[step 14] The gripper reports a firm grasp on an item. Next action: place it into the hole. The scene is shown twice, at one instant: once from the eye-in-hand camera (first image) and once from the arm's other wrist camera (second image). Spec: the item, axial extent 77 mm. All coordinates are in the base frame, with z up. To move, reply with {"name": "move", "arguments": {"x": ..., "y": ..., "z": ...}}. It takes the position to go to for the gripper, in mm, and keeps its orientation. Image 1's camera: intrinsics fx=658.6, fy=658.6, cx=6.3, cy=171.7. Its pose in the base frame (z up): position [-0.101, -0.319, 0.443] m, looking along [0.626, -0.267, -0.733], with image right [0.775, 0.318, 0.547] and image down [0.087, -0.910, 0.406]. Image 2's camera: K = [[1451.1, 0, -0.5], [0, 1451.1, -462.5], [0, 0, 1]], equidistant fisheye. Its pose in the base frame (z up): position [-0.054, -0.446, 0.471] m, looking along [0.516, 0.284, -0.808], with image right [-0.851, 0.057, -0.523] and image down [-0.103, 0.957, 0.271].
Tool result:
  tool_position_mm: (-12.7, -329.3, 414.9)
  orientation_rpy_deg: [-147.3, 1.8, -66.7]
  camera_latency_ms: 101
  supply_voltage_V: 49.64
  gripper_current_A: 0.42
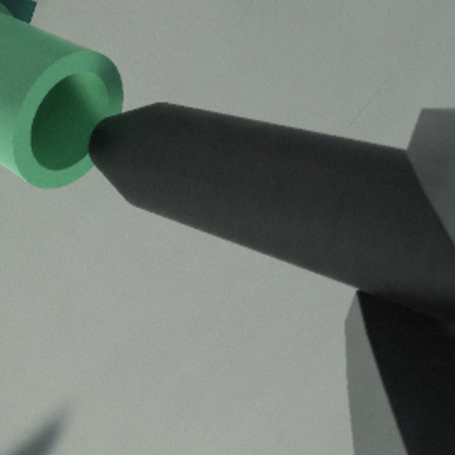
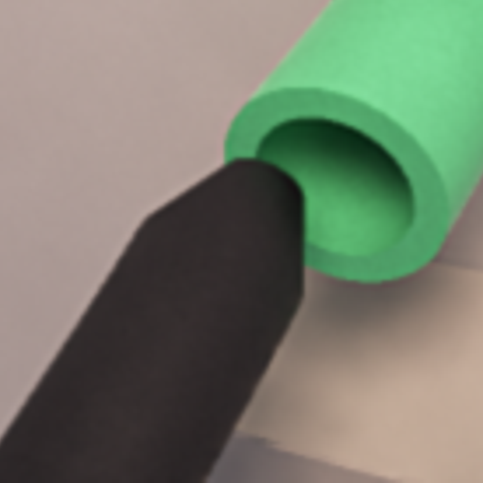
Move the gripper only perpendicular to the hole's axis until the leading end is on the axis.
{"name": "move", "arguments": {"x": -18.6, "y": -327.9, "z": 415.3}}
